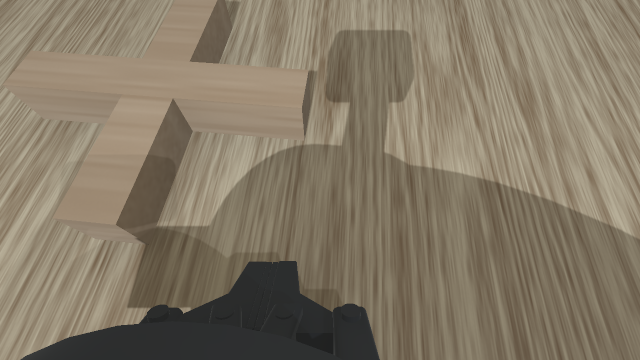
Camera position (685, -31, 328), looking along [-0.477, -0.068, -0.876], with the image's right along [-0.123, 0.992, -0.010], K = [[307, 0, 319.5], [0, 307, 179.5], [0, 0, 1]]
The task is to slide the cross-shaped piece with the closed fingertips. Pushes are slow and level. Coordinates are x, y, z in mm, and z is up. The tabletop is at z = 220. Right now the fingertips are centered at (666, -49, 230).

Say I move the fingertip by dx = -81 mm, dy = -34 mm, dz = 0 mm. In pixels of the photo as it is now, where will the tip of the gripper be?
(234, 80)

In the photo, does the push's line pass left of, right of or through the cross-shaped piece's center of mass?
Right of it

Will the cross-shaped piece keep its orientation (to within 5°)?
No

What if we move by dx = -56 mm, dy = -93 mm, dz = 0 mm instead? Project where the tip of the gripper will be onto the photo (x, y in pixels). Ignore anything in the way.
(83, 112)

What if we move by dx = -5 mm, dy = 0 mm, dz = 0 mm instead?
(276, 256)

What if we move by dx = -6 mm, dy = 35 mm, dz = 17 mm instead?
(397, 253)
